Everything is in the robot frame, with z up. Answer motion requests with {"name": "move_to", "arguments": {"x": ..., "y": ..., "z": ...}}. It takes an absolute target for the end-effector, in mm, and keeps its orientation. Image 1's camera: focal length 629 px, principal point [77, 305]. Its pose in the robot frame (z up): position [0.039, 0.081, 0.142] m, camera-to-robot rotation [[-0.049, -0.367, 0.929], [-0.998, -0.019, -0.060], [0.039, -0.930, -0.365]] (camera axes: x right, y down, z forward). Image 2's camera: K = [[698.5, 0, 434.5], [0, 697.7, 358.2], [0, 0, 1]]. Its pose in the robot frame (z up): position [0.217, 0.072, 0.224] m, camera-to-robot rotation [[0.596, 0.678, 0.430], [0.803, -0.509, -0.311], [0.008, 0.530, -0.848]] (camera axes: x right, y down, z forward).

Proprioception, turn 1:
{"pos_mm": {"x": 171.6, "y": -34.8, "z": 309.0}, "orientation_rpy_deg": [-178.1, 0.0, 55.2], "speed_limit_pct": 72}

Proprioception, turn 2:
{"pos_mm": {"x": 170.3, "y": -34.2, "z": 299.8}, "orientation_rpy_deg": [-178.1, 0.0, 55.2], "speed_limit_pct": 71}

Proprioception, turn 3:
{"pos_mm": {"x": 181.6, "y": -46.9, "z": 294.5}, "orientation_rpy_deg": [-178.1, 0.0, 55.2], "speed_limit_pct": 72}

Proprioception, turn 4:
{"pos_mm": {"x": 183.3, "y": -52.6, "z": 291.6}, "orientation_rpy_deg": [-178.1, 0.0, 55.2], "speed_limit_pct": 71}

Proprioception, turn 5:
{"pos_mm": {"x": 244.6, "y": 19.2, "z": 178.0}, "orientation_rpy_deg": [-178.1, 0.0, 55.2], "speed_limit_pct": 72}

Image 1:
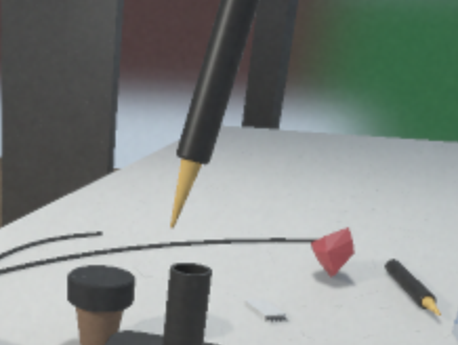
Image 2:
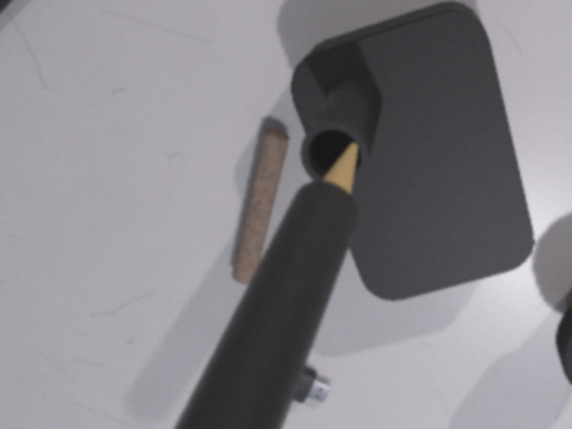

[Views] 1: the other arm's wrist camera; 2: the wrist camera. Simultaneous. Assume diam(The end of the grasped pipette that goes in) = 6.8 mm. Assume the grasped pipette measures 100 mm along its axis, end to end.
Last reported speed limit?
72%

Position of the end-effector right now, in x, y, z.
{"x": 244.6, "y": 19.2, "z": 178.0}
